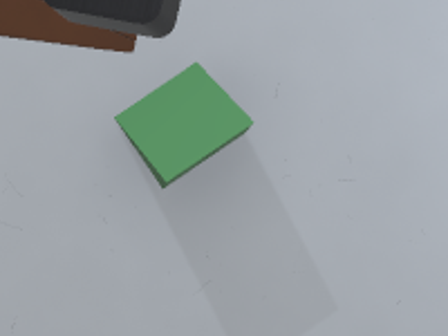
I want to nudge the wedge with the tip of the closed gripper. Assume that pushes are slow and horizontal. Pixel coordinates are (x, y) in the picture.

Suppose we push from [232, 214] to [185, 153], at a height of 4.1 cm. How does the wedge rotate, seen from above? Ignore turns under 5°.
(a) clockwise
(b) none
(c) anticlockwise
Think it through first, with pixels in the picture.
In the picture, it goes mostly up.
The center of mass is at [188, 132]. Projected to the push's height, it's at [191, 126].
The push's line passes left of the center of mass.
Pushing up, left of the center of mass, turns it clockwise.
Answer: a
